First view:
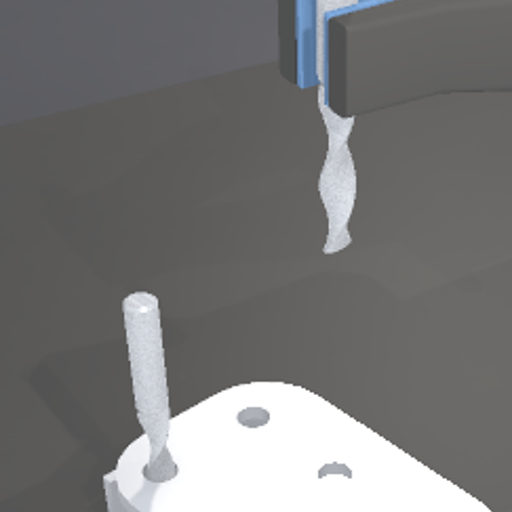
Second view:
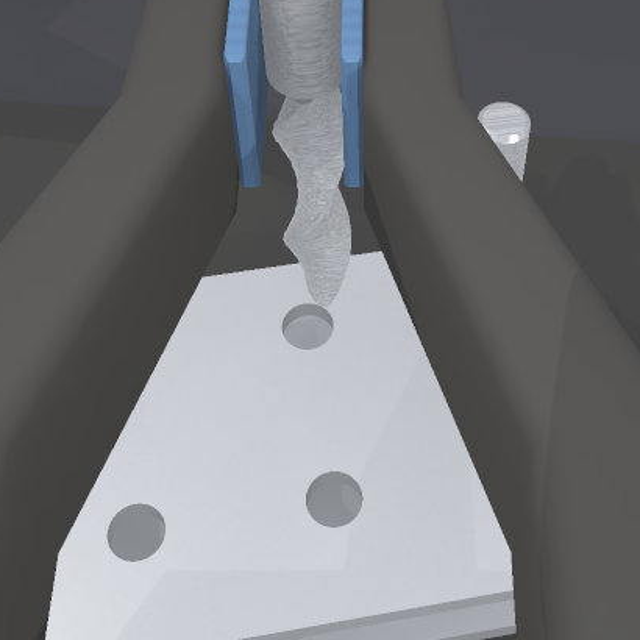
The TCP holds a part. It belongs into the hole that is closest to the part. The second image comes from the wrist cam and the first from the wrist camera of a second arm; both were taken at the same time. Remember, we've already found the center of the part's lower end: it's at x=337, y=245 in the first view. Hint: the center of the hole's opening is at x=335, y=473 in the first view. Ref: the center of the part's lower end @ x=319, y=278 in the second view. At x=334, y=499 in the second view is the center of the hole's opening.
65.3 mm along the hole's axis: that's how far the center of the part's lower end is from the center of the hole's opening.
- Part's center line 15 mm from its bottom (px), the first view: x=337, y=182
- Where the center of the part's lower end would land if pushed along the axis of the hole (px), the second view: x=332, y=500
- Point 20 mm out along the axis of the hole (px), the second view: x=331, y=443
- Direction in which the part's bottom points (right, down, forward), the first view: [0.00, 0.73, 0.69]
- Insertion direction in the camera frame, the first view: [0.00, 0.73, 0.68]
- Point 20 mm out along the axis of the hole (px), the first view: x=335, y=410
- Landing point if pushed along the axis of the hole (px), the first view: x=336, y=474
